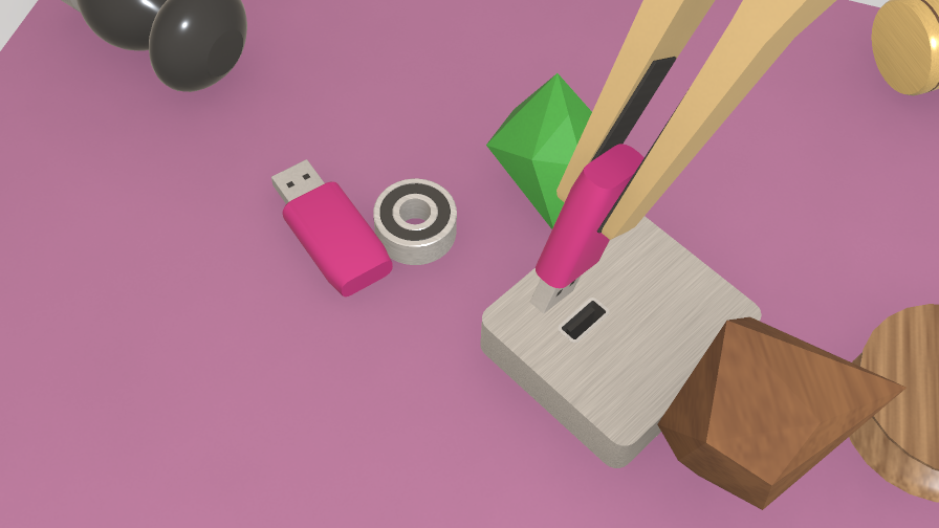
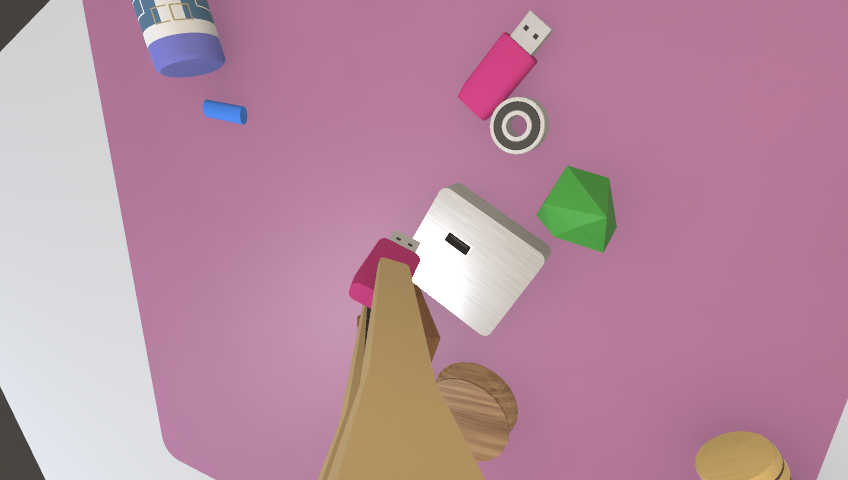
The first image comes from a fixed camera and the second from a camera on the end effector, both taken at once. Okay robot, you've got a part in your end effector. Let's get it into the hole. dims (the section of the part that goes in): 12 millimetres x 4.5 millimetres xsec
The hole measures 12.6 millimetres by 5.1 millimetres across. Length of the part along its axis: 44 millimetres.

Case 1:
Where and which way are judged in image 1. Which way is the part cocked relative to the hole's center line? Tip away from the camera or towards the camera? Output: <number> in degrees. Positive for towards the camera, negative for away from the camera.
11

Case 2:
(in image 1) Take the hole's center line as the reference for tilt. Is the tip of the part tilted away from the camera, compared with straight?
No

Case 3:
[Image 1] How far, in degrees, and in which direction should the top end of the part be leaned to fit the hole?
11° to the left

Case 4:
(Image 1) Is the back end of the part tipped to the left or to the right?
right

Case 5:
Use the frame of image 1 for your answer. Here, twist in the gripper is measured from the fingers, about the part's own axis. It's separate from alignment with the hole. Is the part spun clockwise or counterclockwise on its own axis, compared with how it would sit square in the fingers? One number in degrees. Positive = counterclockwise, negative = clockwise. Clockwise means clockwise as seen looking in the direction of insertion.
0

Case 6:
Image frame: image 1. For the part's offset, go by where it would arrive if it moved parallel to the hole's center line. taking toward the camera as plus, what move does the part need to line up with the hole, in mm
-11.9 mm

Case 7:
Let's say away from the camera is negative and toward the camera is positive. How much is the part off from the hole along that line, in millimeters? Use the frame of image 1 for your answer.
+11.9 mm

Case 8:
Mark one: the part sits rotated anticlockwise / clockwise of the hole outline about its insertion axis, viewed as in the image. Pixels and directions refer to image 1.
anticlockwise

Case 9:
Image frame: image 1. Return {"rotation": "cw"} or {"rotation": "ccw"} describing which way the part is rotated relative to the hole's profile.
{"rotation": "ccw"}

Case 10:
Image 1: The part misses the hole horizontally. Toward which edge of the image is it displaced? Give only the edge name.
left

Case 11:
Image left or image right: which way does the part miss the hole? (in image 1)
Image left
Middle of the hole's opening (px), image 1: (583, 320)
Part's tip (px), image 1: (551, 296)
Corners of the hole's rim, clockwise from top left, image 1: (560, 328), (592, 299), (606, 311), (574, 340)
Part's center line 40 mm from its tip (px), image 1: (608, 179)
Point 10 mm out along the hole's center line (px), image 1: (588, 300)
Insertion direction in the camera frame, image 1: [-0.02, 0.54, 0.84]
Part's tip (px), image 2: (405, 239)
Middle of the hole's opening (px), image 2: (457, 243)
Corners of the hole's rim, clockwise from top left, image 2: (449, 231), (471, 247), (465, 255), (444, 240)
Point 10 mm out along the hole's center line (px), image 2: (449, 249)
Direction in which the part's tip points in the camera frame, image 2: [0.23, -0.45, 0.86]
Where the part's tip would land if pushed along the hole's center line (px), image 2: (433, 224)
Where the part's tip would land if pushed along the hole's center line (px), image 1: (542, 352)

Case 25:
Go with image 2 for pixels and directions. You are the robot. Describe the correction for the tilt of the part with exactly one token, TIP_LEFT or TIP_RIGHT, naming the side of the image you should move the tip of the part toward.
TIP_RIGHT
